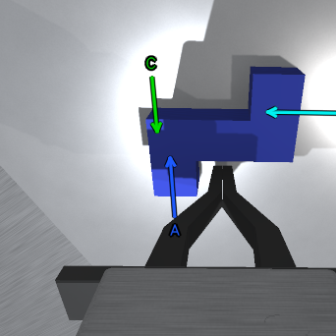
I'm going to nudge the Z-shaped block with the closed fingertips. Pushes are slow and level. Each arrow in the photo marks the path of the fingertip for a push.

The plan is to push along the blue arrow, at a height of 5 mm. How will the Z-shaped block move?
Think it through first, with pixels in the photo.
The push goes from (174, 216) to (170, 158).
In the photo, it goes mostly up.
The center of mass is at (222, 134).
The push's line passes left of the center of mass.
Pushing up, left of the center of mass, turns it clockwise.
Answer: It slides, and turns clockwise by about 15° (seen from above).
